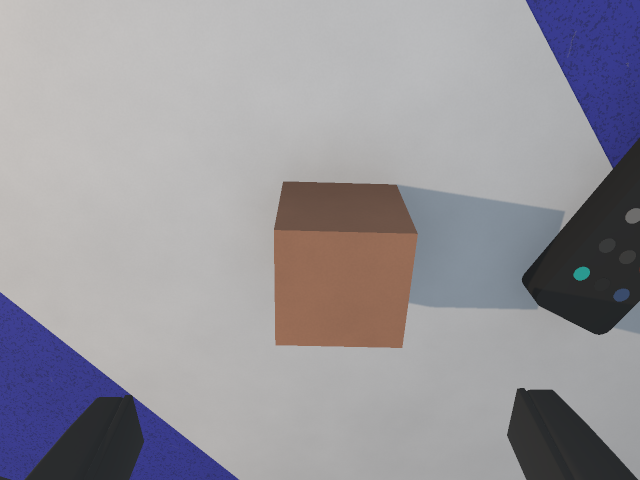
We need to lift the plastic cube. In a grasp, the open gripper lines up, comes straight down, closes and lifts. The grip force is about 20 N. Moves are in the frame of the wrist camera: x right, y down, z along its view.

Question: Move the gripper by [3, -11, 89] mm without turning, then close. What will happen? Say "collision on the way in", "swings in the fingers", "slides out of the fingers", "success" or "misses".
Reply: success

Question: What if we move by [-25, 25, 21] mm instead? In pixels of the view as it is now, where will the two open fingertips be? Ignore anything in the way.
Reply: [82, 474] and [401, 469]
